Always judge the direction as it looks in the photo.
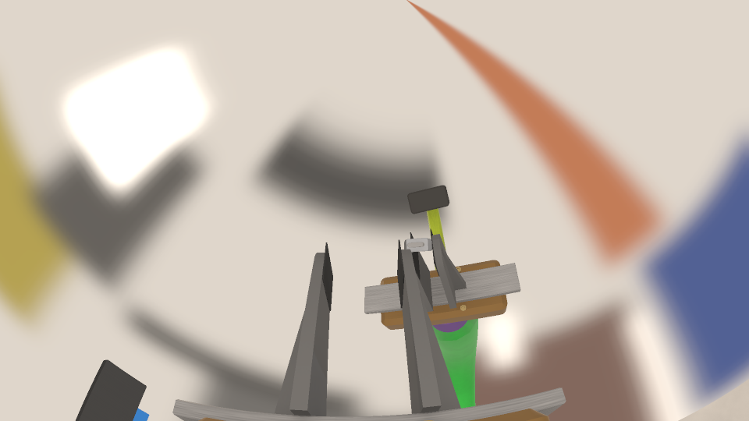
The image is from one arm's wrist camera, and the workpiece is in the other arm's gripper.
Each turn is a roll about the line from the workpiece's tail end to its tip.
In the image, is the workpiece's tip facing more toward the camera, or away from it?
toward
